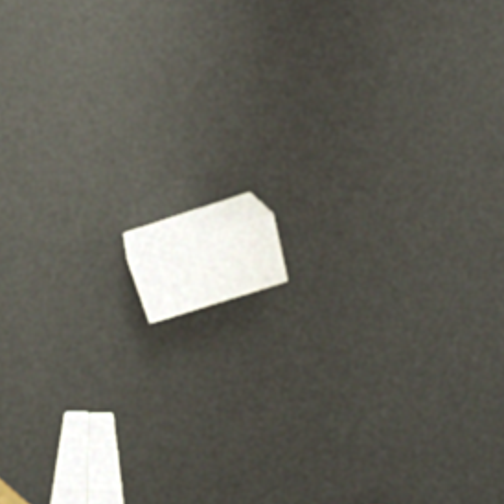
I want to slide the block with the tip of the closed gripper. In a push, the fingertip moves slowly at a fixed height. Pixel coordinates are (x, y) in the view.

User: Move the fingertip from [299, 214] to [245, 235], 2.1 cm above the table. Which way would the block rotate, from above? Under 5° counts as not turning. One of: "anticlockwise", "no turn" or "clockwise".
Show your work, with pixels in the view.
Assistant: In the view, it goes mostly left.
The center of mass is at [201, 255].
The push's line passes through the center of mass.
Pushing left, through the center of mass, slides it with almost no turn.
Answer: no turn
